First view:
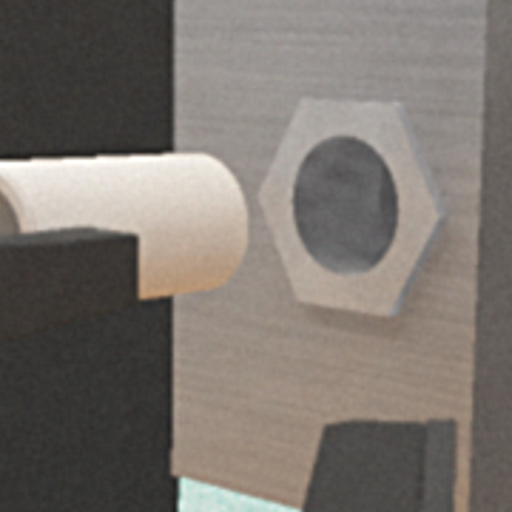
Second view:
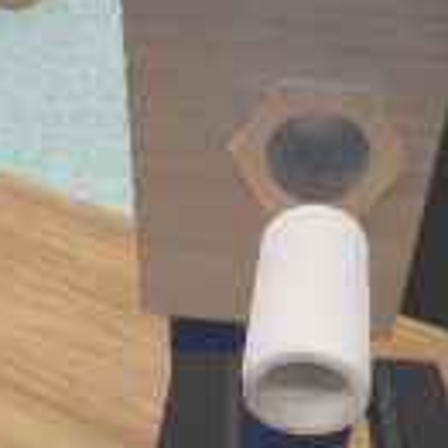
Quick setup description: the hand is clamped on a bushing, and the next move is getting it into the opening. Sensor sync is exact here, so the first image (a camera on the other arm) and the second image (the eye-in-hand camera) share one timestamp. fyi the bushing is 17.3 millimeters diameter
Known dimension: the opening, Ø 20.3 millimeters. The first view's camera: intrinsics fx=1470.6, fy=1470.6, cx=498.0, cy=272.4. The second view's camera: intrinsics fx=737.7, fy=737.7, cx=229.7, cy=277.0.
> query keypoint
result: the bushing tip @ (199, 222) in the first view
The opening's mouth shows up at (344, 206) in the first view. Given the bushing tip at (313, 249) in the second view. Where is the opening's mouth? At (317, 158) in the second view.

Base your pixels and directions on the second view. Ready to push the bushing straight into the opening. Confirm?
Yes. It's lined up and straight, so guide it straight in.
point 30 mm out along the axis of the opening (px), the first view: (186, 220)
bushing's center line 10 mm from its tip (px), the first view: (138, 227)
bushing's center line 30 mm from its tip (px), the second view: (304, 386)
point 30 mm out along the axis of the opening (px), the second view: (310, 253)
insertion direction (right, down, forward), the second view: [0.13, -0.64, 0.76]
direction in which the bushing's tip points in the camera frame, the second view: [0.13, -0.64, 0.76]
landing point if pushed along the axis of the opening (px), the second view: (319, 160)
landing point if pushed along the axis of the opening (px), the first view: (346, 208)
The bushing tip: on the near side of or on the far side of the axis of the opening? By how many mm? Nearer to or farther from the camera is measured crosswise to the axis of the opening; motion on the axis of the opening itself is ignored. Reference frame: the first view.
near side, 0.4 mm
